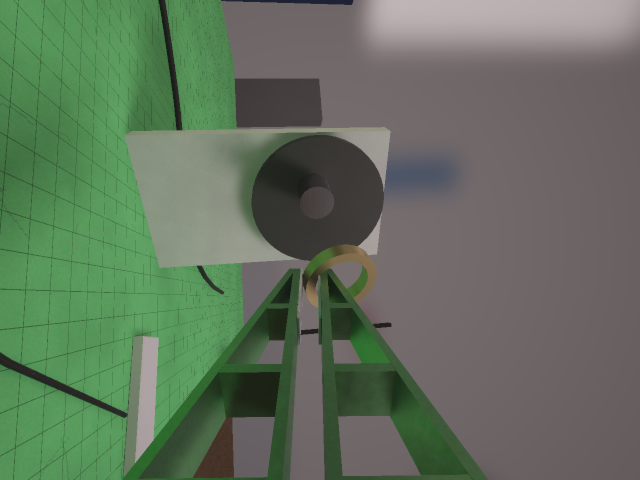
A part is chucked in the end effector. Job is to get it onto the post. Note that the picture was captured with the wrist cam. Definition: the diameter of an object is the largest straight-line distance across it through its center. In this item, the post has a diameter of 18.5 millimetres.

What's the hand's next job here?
Tilt the part's tail end 7 deg left and 9 deg towards the camera, pivoting on its leading end. Shift the part 0.9 mm right. Then slide it straight on.
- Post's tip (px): [317, 203]
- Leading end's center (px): [337, 273]
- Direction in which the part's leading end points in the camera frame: [-0.29, -0.56, 0.77]
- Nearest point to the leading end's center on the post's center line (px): [339, 272]
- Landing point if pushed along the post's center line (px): [315, 204]
